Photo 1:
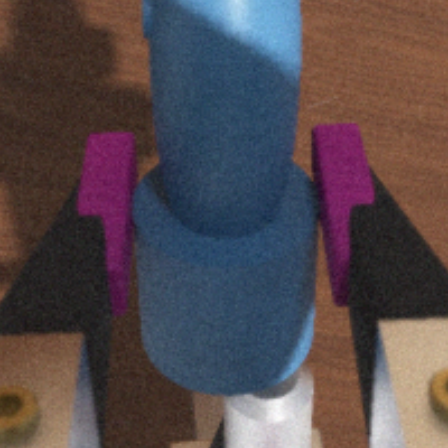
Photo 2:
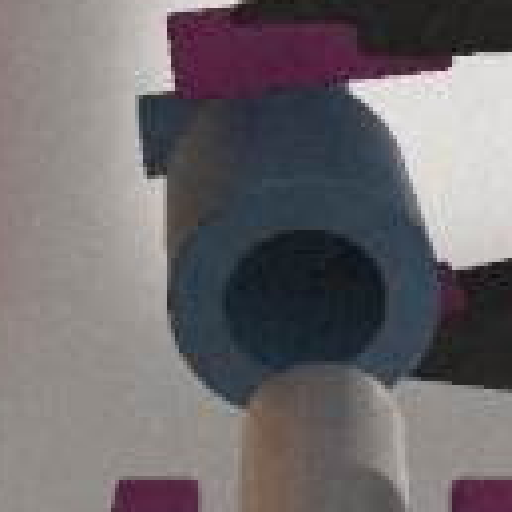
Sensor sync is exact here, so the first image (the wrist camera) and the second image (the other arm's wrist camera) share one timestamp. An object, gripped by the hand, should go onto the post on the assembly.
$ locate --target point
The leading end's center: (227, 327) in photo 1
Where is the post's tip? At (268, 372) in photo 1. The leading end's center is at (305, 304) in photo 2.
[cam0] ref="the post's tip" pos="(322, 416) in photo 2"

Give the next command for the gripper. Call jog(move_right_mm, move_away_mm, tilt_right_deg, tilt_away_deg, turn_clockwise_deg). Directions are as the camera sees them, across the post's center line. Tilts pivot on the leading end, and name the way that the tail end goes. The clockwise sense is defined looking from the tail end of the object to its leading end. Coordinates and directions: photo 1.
jog(5.3, -0.7, -1, -5, 0)
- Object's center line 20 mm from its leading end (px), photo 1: (226, 208)
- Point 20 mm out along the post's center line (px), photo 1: (269, 272)
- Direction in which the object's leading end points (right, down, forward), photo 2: [0.09, 0.52, -0.85]
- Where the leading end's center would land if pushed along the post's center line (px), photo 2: (305, 359)
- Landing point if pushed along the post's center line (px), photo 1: (228, 368)
